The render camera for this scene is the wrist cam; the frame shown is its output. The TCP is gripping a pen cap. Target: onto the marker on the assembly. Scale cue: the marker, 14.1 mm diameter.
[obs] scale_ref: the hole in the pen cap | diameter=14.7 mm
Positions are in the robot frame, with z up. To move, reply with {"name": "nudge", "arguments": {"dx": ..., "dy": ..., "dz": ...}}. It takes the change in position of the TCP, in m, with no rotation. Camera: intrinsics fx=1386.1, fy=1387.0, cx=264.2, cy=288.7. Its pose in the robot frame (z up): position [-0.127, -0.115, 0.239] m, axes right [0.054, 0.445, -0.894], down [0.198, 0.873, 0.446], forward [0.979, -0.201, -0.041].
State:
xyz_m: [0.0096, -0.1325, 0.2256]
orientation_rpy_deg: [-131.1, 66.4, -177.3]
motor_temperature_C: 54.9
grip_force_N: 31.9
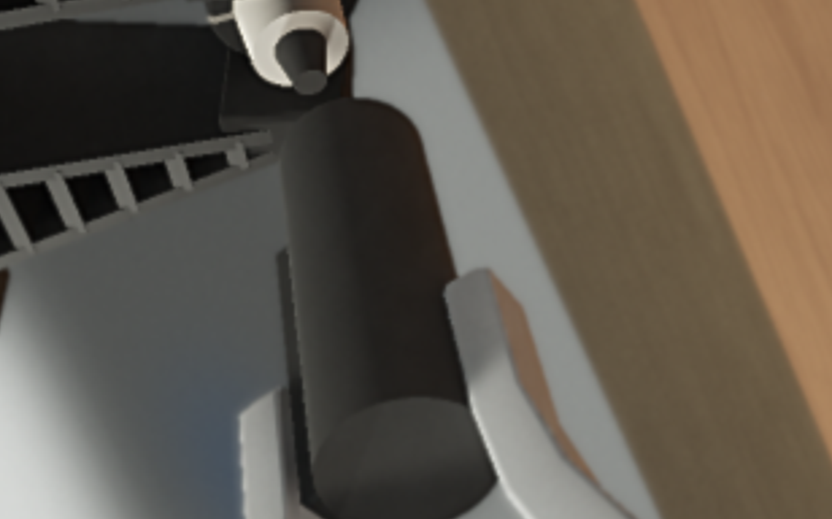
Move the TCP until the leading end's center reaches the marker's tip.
{"name": "nudge", "arguments": {"dx": 0.0088, "dy": -0.0136, "dz": -0.0013}}
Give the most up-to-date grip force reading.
31.9 N
